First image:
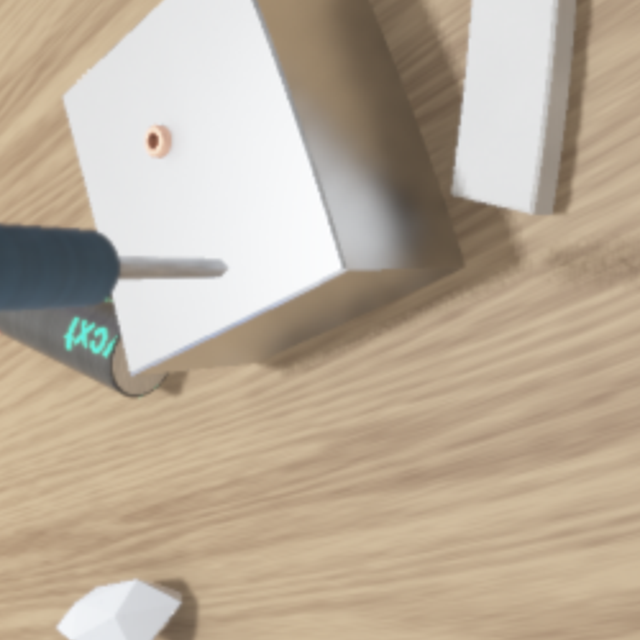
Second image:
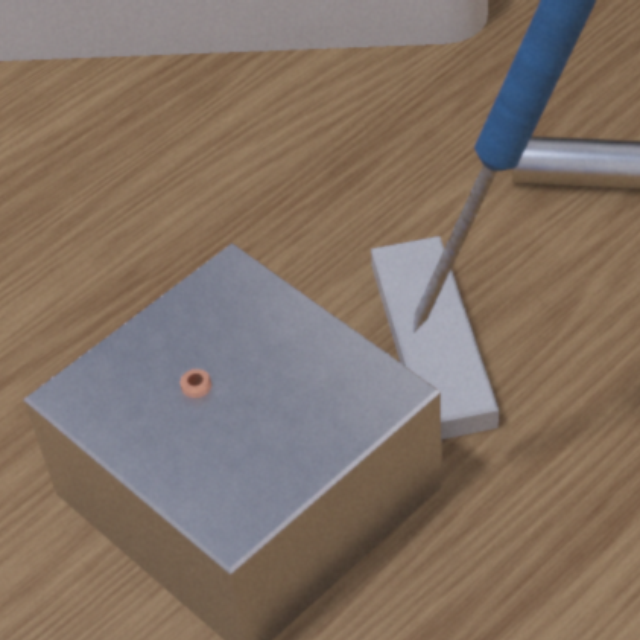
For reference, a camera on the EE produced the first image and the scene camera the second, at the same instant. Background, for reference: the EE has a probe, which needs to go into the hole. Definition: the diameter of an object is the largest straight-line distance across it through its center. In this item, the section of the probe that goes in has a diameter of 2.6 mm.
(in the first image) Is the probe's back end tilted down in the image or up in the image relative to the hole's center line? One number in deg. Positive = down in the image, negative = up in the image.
-3
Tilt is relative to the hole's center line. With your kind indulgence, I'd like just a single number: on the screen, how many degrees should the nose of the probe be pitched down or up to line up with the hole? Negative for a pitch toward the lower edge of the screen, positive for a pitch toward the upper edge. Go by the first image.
+3°
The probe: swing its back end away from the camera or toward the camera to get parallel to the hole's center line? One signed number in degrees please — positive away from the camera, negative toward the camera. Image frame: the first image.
+25
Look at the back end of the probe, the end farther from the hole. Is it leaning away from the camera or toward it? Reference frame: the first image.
Toward it
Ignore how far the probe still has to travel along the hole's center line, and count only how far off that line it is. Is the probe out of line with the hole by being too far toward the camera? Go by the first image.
Yes
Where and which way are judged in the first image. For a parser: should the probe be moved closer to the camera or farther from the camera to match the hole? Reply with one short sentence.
It should be moved farther from the camera.
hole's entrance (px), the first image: [153, 141]
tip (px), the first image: [228, 268]
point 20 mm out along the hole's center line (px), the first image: [56, 135]
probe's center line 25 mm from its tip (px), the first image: [145, 267]
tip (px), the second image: [413, 332]
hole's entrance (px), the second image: [195, 379]
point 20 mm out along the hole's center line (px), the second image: [180, 309]
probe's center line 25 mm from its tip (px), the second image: [465, 220]
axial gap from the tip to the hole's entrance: 16.8 mm
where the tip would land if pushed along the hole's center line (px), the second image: [415, 391]
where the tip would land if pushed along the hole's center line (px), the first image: [311, 266]
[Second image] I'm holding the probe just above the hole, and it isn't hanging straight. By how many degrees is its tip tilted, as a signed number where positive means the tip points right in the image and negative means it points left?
-23°
